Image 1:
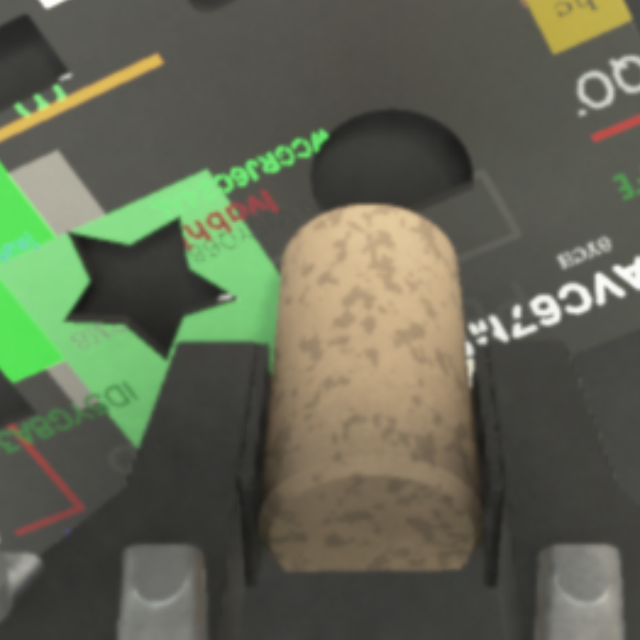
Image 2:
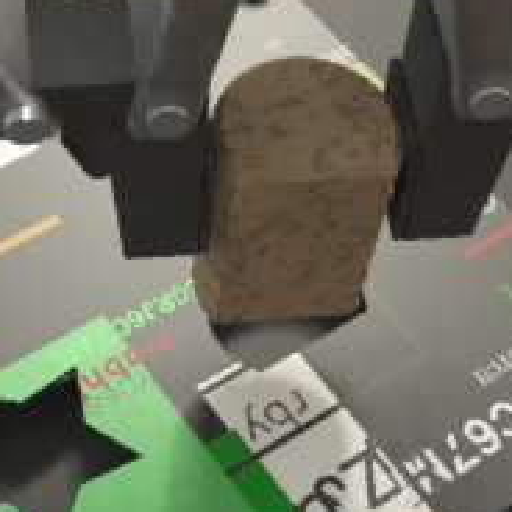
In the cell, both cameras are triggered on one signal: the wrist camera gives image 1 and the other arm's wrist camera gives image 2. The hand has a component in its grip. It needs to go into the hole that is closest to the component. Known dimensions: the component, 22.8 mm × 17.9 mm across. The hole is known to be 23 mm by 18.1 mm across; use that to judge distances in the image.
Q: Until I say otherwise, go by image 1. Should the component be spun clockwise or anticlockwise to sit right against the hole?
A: anticlockwise

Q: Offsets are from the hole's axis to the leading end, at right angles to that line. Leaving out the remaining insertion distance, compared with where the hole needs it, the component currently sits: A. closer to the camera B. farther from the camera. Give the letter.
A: B

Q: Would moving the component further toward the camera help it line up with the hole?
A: Yes

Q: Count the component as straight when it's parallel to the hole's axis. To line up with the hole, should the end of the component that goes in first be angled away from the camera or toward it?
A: away

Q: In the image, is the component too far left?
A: Yes

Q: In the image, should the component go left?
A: No
